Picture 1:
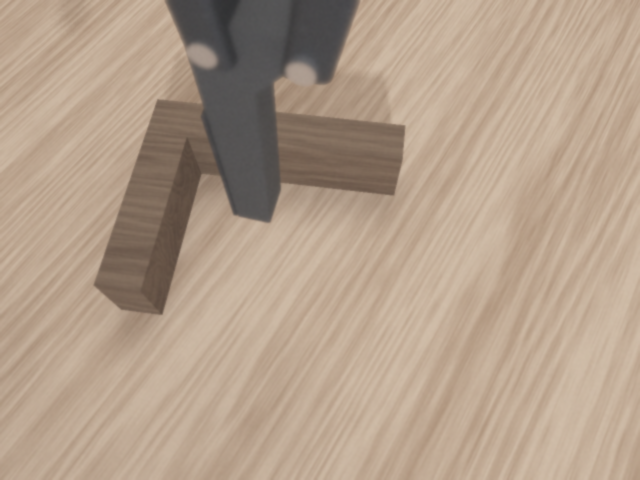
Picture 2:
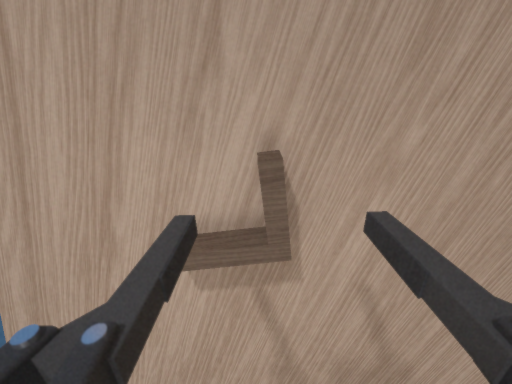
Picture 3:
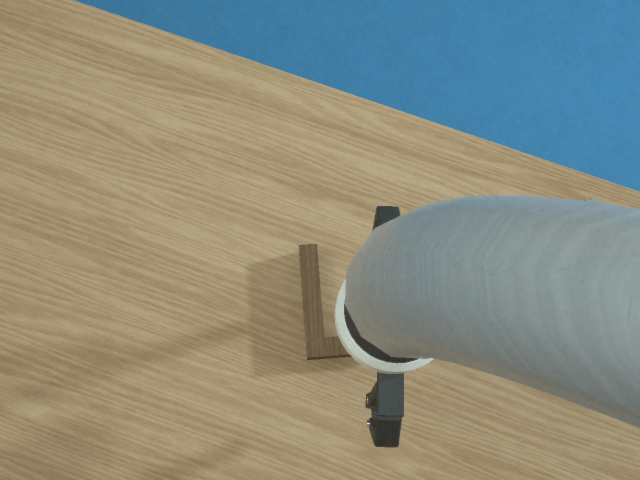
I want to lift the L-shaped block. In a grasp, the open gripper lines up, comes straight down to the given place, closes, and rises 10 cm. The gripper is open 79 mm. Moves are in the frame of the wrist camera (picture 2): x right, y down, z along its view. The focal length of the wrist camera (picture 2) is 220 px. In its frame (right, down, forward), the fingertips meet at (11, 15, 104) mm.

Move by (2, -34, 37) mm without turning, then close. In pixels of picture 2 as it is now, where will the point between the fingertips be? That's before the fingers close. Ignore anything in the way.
(276, 161)

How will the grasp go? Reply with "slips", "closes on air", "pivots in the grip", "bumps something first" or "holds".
holds

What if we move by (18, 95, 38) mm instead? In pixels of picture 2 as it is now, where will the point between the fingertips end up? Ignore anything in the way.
(302, 361)

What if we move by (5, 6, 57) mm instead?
(278, 220)
